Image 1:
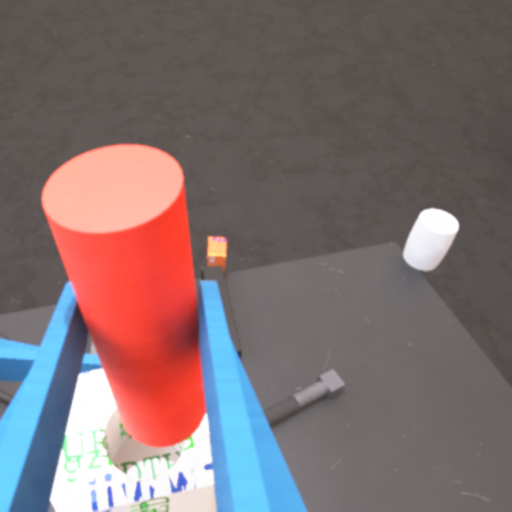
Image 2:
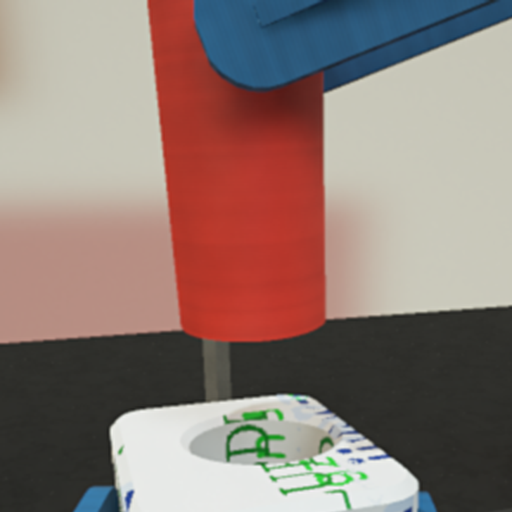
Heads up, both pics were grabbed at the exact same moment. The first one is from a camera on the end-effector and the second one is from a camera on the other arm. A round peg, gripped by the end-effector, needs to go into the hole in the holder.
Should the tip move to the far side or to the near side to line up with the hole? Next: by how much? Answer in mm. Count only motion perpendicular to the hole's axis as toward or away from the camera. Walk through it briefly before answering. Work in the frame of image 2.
Image 2: tip at (253, 319), hole at (261, 435)
Image 1: tip at (163, 401), hole at (145, 432)
Let g be the gap along the axis, d the offset away from image 2's camera, and s the offset to the right in image 2
s ≈ -0.8 mm
In image 2 it looks 21.8 mm out along the axis: 0.94 g + 0.33 d = 21.8
In image 1 it looks 6.1 mm across the axis (right is positive): 0.99 d - 0.16 s = 6.1
Solving: g = 21.1 mm, d = 6.0 mm
=> 6.0 mm to the near side
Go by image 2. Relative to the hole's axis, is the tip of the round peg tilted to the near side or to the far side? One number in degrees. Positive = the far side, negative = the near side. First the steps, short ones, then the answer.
If it were straight, the round peg would be seen about 81° from end-on
It's seen about 74° from end-on
Its rear end leans 81 - 74 = 7° to the near side, so its tip points to the far side
=> 7
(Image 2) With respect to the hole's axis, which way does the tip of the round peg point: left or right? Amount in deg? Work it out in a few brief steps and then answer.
Tip at (253, 319)
30 mm back along its center line: (243, 147)
If it were straight, that would be at (247, 148)
The difference has a component of 3.4 px left
At about 5.83 px/mm, that's 3.4 / 5.83 = 0.6 mm
Its rear end leans asin(0.6 / 30) = 1° that way, so its tip points right
=> 1° right
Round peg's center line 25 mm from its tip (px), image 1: (152, 356)
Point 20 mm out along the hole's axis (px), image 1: (143, 404)
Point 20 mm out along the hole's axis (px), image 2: (258, 330)
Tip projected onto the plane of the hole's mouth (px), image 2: (257, 425)
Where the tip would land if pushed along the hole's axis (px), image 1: (163, 431)
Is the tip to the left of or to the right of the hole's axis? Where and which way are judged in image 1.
Right
